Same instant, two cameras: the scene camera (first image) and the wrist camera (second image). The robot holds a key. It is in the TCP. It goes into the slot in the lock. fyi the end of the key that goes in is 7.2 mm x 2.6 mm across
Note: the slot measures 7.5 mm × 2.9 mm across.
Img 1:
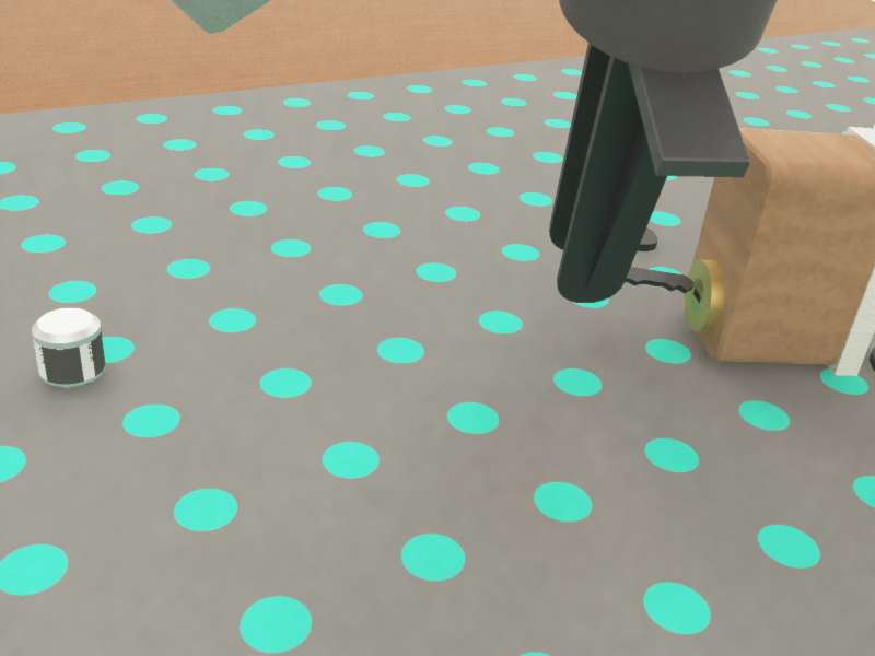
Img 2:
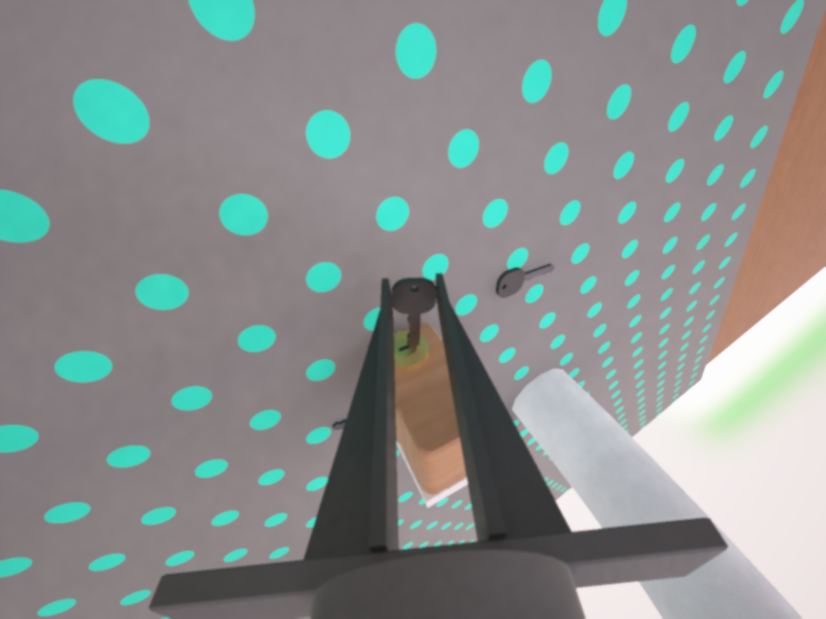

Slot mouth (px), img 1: [697, 295]
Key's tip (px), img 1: [692, 285]
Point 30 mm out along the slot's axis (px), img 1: [618, 292]
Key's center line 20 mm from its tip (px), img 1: [641, 277]
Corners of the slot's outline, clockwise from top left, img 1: [695, 287], [701, 297], [699, 303], [693, 294]
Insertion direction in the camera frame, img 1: [1.00, 0.04, 0.09]
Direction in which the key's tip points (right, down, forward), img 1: [0.98, 0.14, 0.12]
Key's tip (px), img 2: [413, 345]
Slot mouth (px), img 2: [405, 347]
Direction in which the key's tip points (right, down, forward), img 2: [-0.02, 0.70, 0.71]
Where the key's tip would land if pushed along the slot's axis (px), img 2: [413, 347]
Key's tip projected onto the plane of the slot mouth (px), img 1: [695, 285]
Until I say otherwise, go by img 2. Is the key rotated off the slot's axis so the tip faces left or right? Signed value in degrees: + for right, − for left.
-3.8
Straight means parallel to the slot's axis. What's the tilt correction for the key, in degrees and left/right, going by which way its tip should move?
3.8° right
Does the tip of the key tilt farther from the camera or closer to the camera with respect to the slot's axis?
Farther
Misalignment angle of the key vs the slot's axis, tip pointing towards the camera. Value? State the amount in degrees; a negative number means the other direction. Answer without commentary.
-4.7
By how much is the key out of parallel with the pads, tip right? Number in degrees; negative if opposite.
-4.8
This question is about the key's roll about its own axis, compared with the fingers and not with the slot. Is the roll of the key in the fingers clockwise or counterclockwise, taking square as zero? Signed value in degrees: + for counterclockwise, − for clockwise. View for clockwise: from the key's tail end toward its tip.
-0.2
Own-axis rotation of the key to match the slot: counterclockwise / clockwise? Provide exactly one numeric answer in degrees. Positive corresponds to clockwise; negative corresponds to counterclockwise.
-23.0
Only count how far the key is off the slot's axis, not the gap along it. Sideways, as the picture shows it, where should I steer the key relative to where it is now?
Further left
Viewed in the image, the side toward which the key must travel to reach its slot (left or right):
Left
